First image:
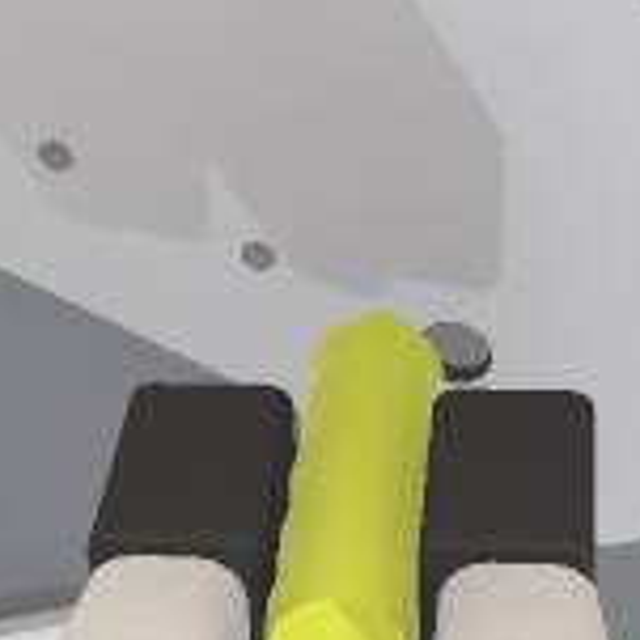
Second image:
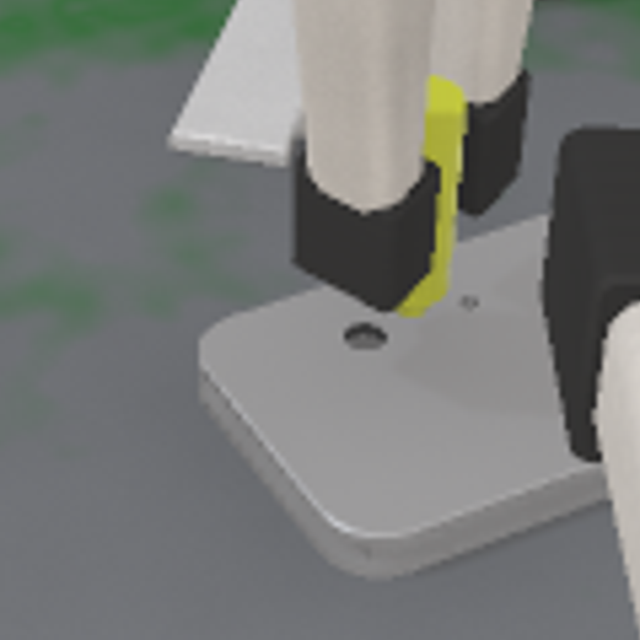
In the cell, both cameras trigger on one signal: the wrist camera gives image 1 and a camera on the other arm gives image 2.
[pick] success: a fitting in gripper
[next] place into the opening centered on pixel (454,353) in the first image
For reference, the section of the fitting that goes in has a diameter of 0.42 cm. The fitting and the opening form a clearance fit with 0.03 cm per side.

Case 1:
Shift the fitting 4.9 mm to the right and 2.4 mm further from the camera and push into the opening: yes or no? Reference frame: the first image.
No. Swing the fitting's back end 7° to the left and 8° further from the camera, pivoting on its leading end. Then make that move, and push it straight in.
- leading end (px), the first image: (381, 337)
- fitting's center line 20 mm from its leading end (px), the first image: (358, 508)
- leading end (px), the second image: (411, 305)
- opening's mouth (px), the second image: (365, 336)
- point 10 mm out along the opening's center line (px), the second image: (368, 271)
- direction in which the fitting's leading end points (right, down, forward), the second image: [0.02, 0.66, 0.75]
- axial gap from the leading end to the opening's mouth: 4.1 mm
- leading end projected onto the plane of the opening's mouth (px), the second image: (409, 332)
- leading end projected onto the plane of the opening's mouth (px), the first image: (395, 301)
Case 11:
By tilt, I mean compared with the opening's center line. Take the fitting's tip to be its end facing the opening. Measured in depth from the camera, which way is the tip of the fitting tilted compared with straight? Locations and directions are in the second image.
Away from the camera
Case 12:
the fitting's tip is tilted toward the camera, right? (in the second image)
no
